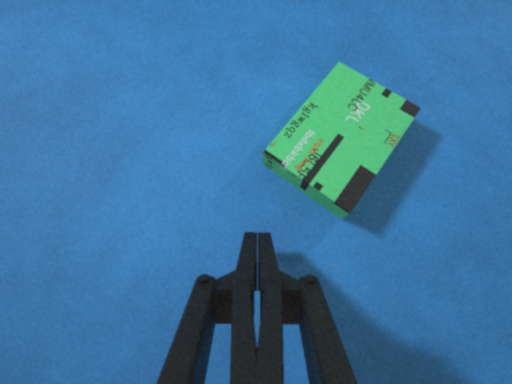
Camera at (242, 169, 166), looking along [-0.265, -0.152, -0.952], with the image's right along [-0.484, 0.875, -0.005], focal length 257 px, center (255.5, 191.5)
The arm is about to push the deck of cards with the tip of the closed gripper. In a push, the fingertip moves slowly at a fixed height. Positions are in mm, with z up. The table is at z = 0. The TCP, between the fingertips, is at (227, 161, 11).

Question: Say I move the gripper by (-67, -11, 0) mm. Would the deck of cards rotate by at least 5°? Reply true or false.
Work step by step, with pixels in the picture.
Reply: The push goes from (257, 244) to (291, 148).
In the picture, it goes mostly up.
The center of mass is at (340, 136).
The push's line passes left of the center of mass.
Pushing up, left of the center of mass, turns it clockwise.
Answer: true
